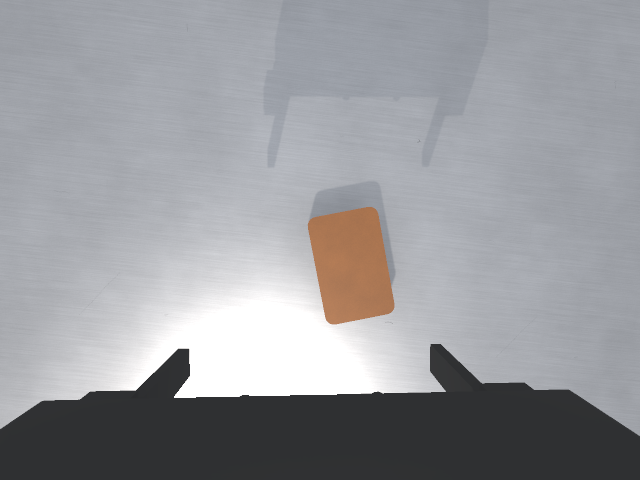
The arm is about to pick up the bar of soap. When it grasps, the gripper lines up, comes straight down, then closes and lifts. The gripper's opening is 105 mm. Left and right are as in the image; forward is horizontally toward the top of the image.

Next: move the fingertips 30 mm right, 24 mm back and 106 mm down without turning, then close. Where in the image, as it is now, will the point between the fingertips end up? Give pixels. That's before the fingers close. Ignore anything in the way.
(350, 332)

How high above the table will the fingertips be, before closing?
11 mm

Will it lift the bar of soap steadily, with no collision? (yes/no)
no
